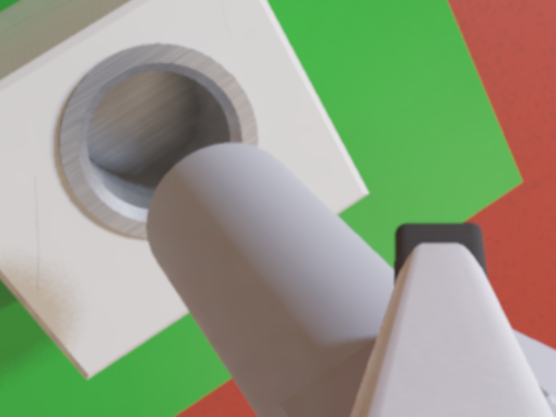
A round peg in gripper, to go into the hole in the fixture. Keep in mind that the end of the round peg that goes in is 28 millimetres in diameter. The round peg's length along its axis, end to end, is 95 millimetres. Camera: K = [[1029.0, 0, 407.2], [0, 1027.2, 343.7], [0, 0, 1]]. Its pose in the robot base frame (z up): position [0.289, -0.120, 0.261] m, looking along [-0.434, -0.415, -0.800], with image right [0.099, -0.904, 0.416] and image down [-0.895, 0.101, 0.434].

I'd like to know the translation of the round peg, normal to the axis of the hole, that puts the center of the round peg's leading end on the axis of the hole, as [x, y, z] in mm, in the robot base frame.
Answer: [3.1, 2.8, 0.0]

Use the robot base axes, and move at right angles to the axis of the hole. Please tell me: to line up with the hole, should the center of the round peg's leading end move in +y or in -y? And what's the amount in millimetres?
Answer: +y, 2.8 mm

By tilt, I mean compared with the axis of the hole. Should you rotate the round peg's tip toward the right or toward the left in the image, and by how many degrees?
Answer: Toward the right, 3°

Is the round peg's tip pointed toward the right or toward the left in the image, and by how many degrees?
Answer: Toward the left, 3°

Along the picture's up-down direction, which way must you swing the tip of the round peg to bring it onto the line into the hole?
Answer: Downward

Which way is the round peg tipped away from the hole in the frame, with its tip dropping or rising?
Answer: rising

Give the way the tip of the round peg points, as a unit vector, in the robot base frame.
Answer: [0.07, 0.06, -1.00]

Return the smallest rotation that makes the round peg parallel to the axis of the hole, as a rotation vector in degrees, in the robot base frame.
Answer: [-3, 4, 0]

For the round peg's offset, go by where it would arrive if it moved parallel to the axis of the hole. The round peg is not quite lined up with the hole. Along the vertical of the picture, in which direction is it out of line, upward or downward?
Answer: Downward

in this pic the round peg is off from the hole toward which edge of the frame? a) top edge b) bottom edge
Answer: b
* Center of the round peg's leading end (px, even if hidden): (223, 216)
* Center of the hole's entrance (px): (162, 145)
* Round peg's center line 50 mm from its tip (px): (341, 358)
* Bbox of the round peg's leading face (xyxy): [152, 148, 290, 281]
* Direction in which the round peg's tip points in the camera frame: [-0.46, -0.49, 0.74]
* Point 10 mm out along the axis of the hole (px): (174, 159)
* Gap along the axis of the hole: 34.4 mm
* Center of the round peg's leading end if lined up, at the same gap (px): (207, 200)
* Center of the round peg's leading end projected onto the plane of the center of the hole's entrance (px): (176, 160)
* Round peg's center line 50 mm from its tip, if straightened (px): (323, 339)
